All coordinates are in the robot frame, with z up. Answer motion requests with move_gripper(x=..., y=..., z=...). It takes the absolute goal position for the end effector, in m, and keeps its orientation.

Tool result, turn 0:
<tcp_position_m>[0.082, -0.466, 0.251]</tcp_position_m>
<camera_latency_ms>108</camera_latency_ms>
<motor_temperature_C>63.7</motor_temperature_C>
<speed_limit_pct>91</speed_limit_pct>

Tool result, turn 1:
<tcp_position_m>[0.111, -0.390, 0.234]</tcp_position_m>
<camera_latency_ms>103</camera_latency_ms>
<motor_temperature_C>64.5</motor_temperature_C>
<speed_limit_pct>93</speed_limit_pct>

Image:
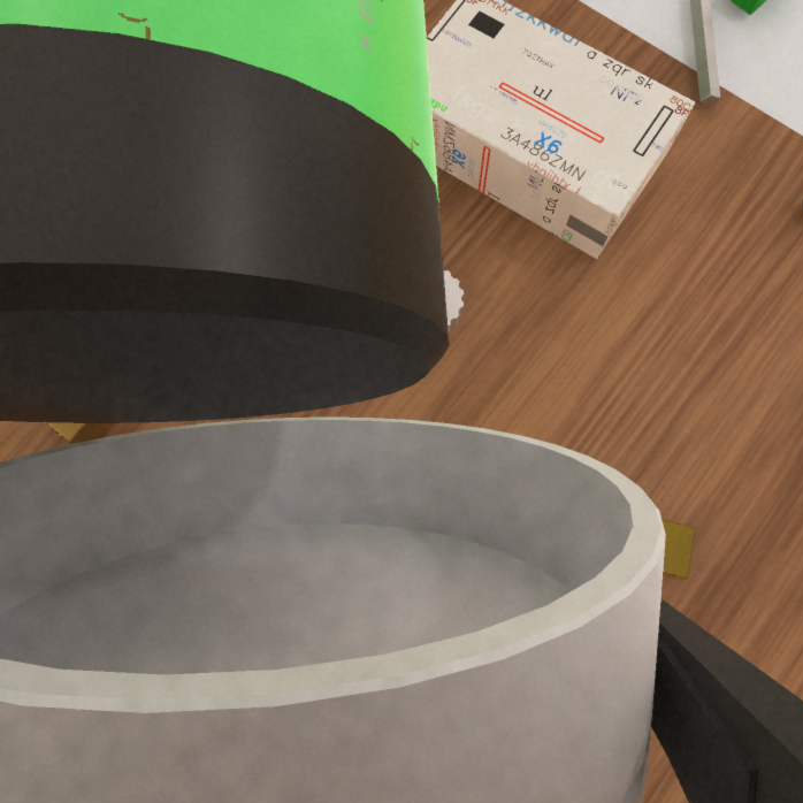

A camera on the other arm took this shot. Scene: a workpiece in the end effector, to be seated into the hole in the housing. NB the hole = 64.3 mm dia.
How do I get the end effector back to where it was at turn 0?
move_gripper(x=0.082, y=-0.466, z=0.251)
